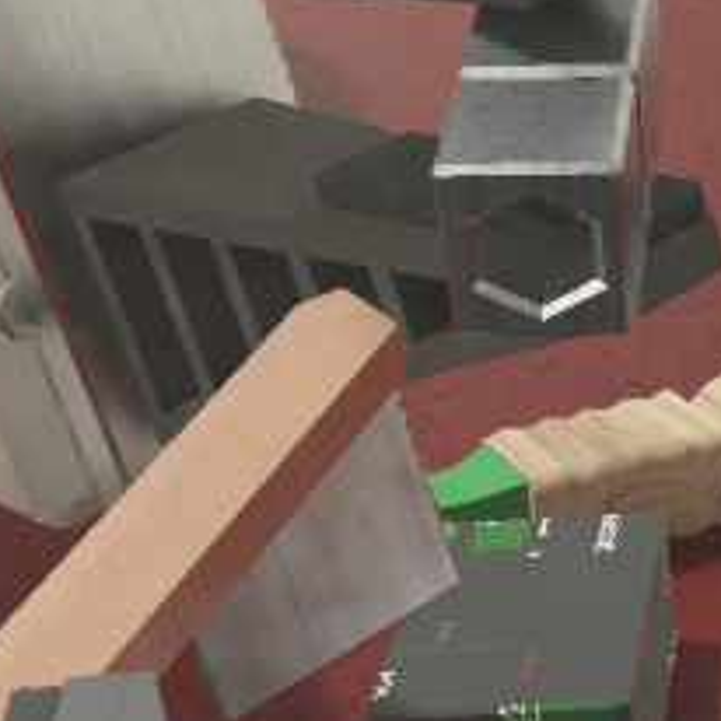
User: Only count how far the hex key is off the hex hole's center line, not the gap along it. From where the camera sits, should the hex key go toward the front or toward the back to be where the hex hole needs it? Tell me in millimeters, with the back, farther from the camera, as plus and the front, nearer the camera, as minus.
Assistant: -6 mm

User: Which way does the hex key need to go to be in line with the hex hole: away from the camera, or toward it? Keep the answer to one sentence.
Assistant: It needs to go toward the camera.

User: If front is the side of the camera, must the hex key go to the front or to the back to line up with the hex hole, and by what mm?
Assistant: To the front, 6 mm.

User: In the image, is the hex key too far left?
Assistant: Yes

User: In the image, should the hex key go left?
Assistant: No

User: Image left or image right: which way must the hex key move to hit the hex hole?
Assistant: Image right

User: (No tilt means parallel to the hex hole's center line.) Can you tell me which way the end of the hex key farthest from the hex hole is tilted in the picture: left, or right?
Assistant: Left

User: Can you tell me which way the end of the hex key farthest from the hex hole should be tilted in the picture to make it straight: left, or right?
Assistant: Right

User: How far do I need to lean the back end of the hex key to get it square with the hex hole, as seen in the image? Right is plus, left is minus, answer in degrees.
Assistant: 18°
